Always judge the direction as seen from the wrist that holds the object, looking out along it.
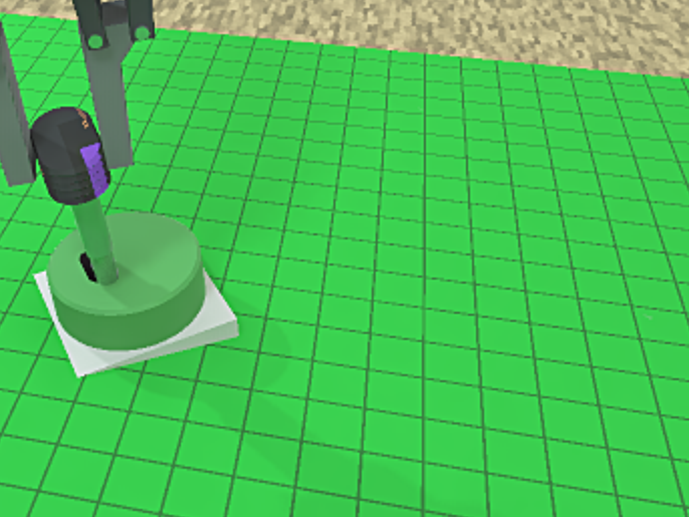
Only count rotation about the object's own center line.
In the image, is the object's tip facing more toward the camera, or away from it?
away
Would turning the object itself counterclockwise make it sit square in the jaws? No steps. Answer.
no
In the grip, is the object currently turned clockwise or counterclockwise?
counterclockwise
